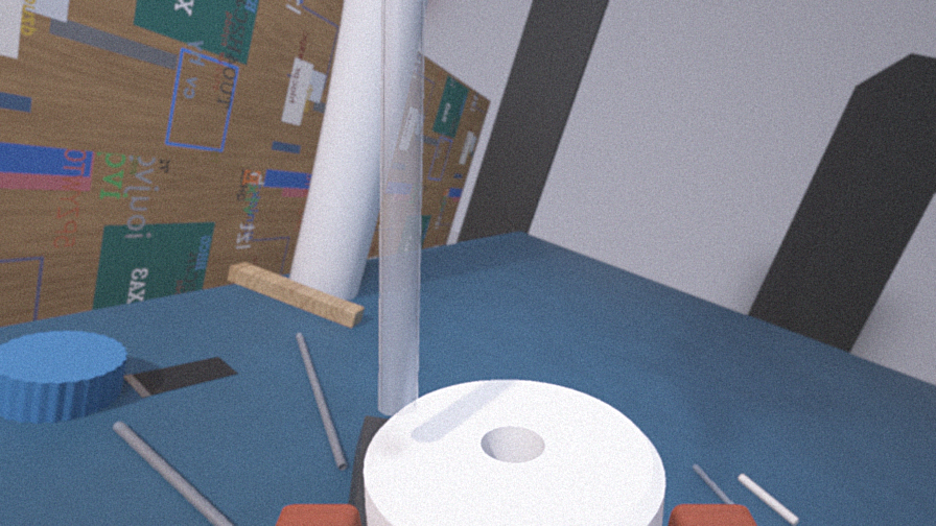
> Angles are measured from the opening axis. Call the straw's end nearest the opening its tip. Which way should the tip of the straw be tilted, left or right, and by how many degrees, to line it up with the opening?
Right, 2 degrees
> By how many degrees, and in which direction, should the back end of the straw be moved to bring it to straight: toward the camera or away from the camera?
3°, toward the camera
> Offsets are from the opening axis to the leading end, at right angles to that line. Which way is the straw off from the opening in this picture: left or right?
left
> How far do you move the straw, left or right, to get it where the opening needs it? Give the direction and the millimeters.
13.2 mm right
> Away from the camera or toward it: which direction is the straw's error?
Toward the camera.
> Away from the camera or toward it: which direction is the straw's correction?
Away from the camera.
